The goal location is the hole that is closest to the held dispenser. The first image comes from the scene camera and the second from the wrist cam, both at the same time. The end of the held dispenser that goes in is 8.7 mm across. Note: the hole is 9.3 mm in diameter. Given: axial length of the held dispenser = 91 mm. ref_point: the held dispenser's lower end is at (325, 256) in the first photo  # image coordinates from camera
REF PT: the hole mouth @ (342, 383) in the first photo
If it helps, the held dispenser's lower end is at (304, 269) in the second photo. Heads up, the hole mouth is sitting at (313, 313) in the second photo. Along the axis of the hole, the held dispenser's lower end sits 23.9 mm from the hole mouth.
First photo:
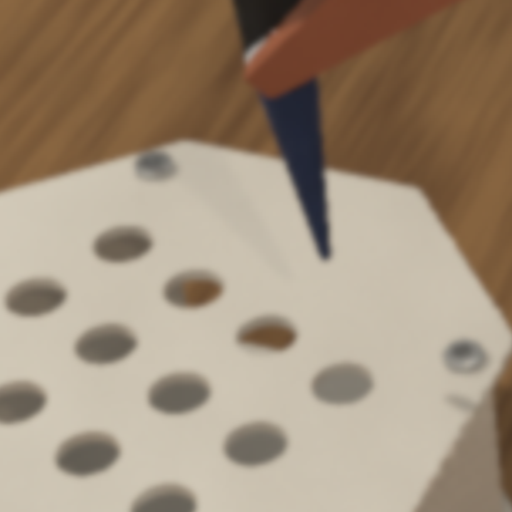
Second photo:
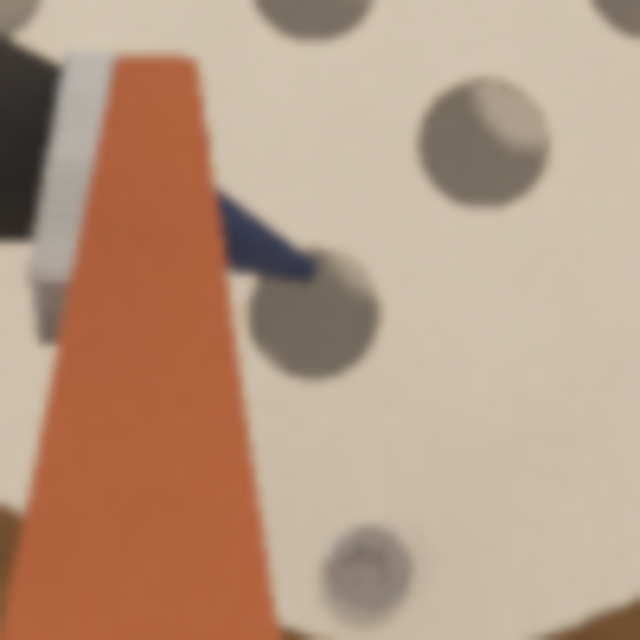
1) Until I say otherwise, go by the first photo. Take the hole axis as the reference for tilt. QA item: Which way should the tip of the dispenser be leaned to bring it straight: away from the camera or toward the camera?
The tip should be leaned 15° toward the camera.
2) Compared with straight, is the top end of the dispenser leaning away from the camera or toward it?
Toward
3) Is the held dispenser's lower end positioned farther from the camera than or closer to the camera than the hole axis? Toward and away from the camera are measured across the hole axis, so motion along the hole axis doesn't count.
Farther
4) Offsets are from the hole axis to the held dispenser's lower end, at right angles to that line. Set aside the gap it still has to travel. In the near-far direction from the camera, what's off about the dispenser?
It's too far from the camera.
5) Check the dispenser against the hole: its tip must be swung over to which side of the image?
Left
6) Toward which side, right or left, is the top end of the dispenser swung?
left
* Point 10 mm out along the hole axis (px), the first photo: (336, 332)
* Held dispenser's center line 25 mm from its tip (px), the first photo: (302, 150)
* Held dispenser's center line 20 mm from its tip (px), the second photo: (190, 222)
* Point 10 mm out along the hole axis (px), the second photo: (305, 297)
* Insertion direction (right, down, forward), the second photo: [0.00, 0.20, 0.98]
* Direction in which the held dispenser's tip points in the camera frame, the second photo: [0.26, 0.20, 0.94]
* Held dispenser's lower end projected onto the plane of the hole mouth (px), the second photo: (324, 311)
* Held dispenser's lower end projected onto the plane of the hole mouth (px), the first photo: (341, 380)
